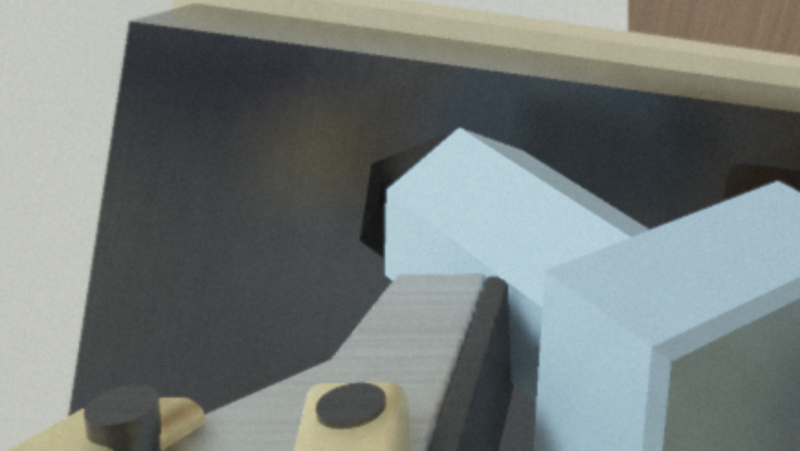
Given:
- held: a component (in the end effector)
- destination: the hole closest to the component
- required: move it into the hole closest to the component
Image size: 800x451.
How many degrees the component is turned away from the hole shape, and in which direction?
11° counterclockwise

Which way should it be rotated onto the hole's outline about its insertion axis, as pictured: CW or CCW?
CW

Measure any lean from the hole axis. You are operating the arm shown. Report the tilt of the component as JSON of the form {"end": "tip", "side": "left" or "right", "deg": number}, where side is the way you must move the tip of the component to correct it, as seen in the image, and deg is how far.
{"end": "tip", "side": "right", "deg": 36}

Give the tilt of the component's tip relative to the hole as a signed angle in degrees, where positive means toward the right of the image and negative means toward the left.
-36°

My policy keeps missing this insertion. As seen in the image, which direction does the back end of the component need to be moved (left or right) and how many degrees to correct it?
Left, 36 degrees

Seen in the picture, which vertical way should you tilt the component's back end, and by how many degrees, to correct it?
Up, 14°

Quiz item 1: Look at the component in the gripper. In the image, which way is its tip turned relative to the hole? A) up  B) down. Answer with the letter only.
A

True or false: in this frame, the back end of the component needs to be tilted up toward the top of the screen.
True

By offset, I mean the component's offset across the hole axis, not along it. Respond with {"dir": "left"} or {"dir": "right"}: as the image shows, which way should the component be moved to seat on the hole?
{"dir": "left"}

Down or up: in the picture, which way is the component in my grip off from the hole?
up

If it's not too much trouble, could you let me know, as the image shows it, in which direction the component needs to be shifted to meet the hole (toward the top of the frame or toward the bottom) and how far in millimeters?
Toward the bottom of the frame, 5.9 mm
